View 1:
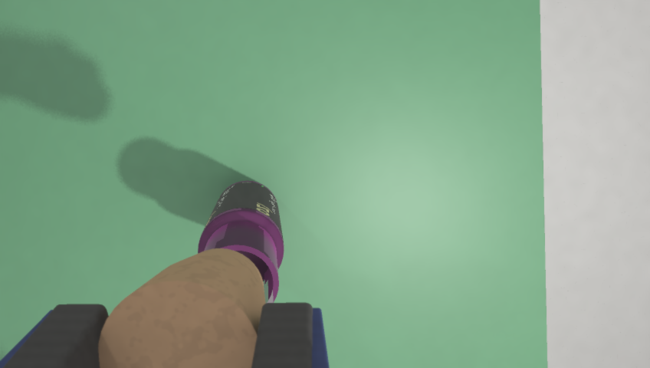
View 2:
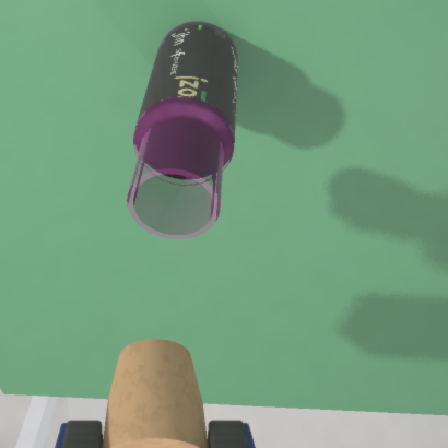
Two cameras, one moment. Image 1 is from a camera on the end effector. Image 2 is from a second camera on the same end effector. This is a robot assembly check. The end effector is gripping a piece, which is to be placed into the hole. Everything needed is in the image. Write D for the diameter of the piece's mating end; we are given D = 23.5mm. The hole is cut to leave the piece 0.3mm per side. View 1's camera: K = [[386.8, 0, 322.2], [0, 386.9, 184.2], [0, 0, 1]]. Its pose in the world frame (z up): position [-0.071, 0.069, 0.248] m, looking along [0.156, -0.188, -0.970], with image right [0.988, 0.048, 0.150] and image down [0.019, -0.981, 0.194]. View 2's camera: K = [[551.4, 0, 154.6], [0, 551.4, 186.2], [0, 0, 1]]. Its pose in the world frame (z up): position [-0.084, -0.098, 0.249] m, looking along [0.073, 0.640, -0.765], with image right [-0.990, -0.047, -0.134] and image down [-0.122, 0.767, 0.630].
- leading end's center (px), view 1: (220, 289)
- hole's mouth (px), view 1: (236, 285)
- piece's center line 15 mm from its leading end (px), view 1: (200, 323)
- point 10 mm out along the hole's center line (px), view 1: (234, 299)
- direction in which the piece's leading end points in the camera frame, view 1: [-0.02, -0.14, 0.99]
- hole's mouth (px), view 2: (173, 205)
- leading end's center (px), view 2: (155, 358)
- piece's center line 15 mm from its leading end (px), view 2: (155, 414)
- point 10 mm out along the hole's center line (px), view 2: (169, 229)
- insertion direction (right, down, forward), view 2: [0.13, -0.63, 0.76]
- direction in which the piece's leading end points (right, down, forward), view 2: [0.00, -0.68, 0.73]
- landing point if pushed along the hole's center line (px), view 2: (171, 248)
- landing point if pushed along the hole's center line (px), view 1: (234, 232)
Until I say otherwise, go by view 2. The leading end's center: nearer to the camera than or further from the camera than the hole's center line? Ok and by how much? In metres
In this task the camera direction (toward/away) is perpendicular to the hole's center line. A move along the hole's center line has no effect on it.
0.018 m further
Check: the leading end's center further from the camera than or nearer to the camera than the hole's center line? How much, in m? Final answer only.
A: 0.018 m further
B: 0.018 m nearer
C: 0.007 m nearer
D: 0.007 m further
A
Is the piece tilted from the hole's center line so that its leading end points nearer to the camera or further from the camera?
nearer
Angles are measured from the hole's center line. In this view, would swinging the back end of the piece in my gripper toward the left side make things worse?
No
